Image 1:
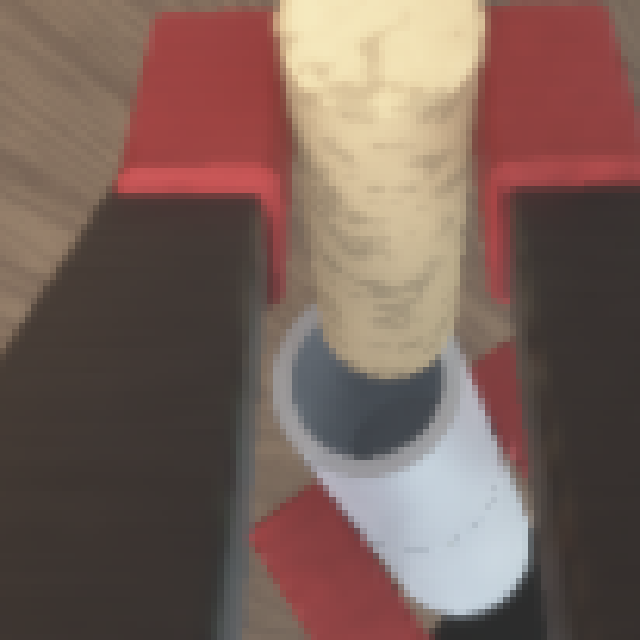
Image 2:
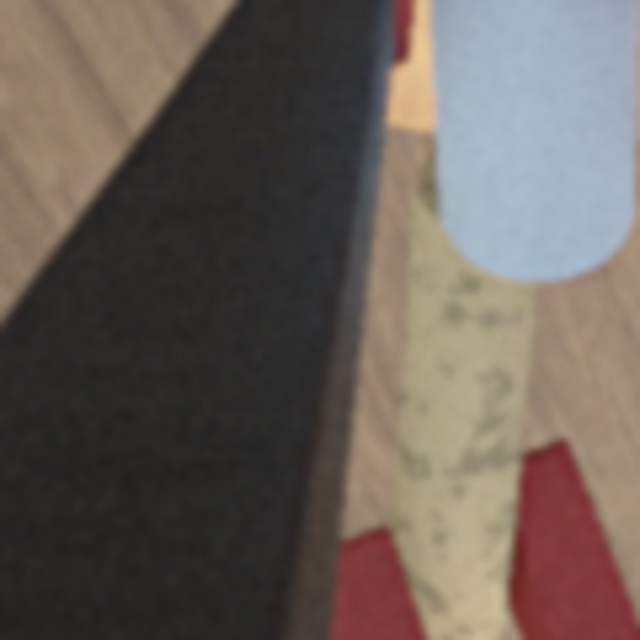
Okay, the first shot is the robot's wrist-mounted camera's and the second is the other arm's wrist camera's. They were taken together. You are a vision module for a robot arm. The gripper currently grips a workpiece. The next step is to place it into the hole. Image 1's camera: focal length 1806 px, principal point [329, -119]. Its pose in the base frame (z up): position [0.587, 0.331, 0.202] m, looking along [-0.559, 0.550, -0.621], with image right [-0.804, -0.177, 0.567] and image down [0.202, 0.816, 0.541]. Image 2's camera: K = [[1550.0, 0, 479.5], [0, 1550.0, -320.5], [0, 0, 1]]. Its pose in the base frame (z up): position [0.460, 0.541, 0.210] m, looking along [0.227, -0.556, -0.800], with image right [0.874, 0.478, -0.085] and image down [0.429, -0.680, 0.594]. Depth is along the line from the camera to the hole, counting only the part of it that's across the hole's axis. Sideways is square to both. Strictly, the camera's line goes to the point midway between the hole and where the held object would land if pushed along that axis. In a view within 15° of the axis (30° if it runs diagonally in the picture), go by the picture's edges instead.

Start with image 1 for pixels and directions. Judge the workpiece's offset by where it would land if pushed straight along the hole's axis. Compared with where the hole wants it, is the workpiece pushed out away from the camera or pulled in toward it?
Pushed out
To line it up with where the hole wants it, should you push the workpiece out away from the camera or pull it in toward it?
Pull in
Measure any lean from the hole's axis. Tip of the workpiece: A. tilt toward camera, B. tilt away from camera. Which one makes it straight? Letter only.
A
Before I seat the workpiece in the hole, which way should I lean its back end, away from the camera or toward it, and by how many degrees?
Away from the camera, by 6 degrees.
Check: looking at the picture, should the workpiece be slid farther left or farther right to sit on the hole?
Farther left
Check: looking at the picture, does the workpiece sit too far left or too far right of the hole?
Too far right
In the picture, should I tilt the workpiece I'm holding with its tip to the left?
No
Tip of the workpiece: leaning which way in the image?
Left
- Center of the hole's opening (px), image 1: [366, 379]
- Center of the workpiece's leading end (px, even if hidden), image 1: [387, 311]
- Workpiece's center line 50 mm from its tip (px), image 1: [381, 77]
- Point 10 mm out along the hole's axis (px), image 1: [346, 343]
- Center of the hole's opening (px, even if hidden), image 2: [536, 201]
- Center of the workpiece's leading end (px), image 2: [482, 179]
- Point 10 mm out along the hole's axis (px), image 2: [538, 287]
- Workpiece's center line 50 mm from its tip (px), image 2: [445, 605]
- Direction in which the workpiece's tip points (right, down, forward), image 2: [0.07, -0.93, -0.37]
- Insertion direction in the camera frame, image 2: [-0.03, -0.88, -0.47]
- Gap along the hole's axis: 0.9 mm
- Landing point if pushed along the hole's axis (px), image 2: [482, 171]
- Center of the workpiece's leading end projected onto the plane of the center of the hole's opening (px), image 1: [388, 314]
